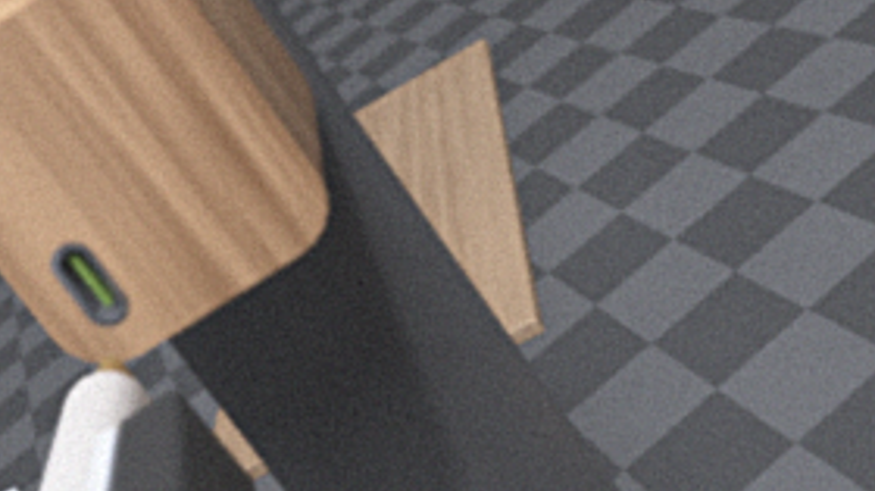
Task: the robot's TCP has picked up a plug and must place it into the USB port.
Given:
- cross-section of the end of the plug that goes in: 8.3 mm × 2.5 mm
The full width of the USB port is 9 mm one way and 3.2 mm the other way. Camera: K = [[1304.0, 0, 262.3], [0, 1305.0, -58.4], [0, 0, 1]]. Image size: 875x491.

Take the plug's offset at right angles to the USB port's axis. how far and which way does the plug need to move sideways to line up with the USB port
6 mm left
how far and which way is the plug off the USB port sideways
6 mm right
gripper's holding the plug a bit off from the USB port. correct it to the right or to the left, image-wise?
to the left
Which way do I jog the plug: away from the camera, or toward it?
toward
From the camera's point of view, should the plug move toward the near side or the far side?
Toward the near side.
